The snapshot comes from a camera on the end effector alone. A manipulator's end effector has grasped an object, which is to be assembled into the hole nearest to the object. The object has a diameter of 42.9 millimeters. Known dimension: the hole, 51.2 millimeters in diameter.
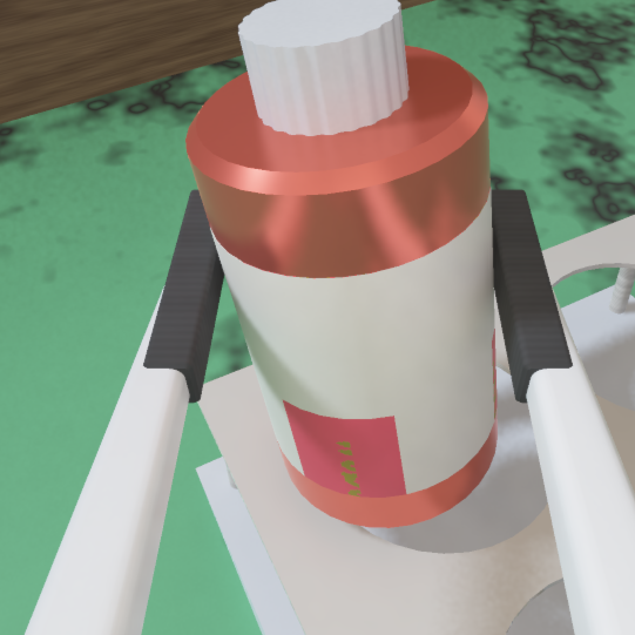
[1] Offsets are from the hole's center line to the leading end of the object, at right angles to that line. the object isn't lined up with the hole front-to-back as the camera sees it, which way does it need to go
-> back, away from the camera
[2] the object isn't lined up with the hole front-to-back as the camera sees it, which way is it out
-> forward, toward the camera
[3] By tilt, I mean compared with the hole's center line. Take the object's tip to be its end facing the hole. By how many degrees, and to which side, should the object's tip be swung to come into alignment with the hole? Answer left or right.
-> 8 degrees, left
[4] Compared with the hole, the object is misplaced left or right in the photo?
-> Left
